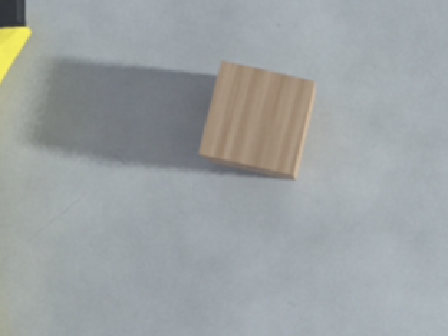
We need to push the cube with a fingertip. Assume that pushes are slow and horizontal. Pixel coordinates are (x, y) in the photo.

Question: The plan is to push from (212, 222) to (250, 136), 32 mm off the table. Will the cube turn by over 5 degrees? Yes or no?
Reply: No
